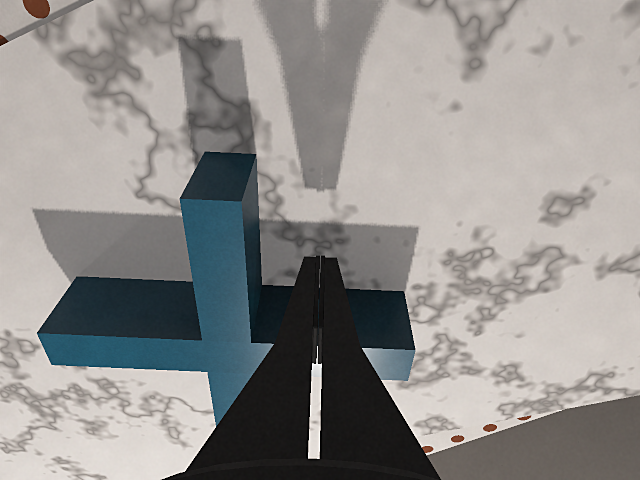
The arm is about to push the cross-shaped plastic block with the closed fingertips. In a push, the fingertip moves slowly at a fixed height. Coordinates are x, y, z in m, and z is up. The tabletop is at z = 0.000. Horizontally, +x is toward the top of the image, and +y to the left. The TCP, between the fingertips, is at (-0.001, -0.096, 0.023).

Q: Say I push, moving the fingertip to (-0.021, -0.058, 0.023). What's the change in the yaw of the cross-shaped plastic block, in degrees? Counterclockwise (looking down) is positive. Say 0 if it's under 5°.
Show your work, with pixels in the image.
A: The push goes from (319, 272) to (213, 315).
In the image, it goes mostly left.
The center of mass is at (235, 326). Projected to the push's height, it's at (232, 342).
The push's line passes above the center of mass.
Pushing left, above the center of mass, turns it counterclockwise.
Answer: 13

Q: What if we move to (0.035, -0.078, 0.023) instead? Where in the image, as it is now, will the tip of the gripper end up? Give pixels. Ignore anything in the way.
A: (255, 172)

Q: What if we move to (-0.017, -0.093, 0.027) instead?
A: (310, 316)

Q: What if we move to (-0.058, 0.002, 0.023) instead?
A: (76, 377)

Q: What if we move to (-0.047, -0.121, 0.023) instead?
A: (386, 365)

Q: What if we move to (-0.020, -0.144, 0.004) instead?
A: (448, 279)
